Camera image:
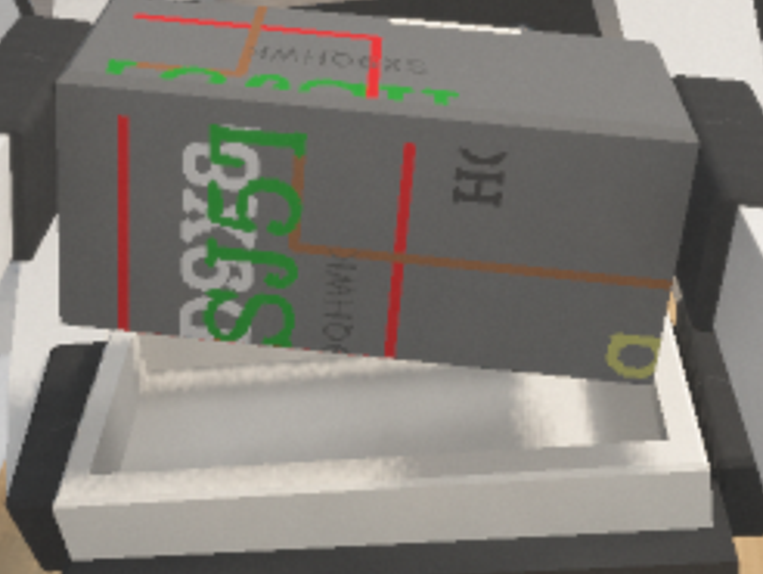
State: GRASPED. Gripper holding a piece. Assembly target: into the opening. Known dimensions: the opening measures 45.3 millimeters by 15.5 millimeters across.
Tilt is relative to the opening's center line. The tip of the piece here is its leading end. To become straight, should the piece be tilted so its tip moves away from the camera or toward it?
It should be tilted so its tip moves away from the camera.
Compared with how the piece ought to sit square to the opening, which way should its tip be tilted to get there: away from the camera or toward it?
Away from the camera
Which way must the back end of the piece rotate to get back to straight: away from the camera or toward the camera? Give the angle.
Toward the camera, 3°
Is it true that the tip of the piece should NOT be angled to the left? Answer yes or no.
yes
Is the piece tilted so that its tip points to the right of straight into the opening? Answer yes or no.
no
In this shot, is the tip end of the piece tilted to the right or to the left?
It's tilted to the left.
